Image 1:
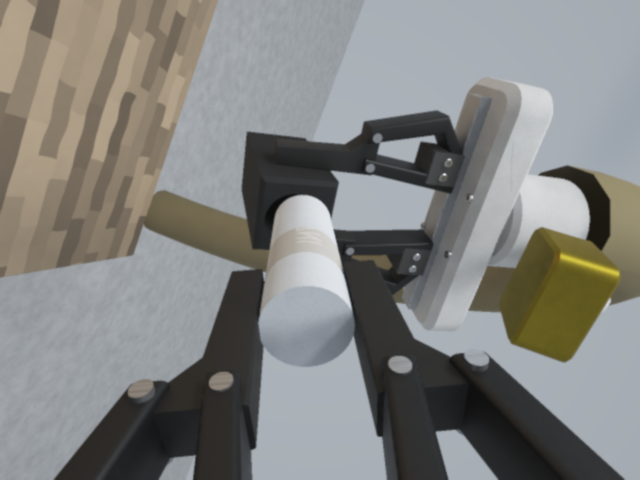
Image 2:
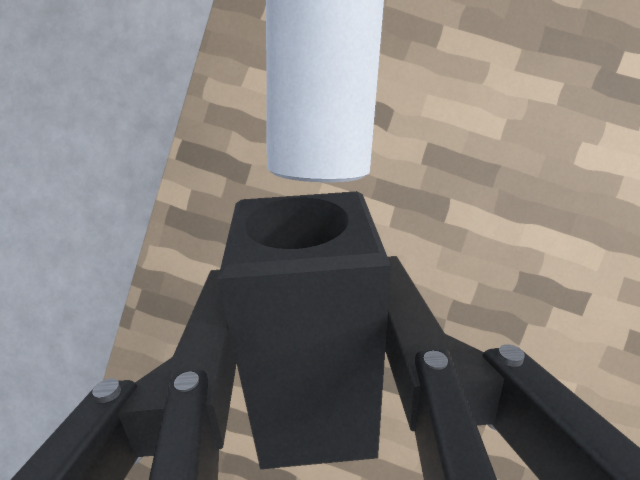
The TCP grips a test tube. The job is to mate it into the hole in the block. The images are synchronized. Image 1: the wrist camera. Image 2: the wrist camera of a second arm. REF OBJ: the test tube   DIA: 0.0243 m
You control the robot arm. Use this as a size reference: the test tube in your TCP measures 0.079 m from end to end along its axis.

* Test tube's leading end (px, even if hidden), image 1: [302, 221]
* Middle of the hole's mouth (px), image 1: [292, 220]
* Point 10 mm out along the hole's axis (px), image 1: [296, 230]
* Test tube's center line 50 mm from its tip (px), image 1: [304, 274]
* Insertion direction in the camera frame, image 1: [-0.23, -0.48, 0.85]
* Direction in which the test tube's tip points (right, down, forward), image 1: [-0.05, -0.38, 0.92]
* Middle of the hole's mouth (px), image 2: [296, 220]
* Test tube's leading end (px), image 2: [318, 173]
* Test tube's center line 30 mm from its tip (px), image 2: [323, 32]
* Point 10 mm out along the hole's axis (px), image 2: [293, 184]
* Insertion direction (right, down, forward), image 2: [0.05, 0.85, 0.52]
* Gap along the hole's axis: 13 mm
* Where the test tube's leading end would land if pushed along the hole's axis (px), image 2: [320, 220]
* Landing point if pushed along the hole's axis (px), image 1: [296, 208]
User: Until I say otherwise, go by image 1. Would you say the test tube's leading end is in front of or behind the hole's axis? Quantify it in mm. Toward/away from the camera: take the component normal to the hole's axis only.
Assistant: In front, 5 mm
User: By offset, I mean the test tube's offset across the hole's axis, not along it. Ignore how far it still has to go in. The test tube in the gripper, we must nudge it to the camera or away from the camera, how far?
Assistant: Away from the camera, 5 mm.
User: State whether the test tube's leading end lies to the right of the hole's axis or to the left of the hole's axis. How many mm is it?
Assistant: Right, 4 mm
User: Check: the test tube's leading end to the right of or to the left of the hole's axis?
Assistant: Right
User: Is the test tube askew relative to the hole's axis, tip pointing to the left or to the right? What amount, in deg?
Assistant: Right, 8°
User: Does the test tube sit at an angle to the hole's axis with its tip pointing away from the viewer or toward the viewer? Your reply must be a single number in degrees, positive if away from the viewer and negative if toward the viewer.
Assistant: 11
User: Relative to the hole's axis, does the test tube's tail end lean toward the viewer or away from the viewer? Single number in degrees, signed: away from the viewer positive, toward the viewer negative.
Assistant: -11
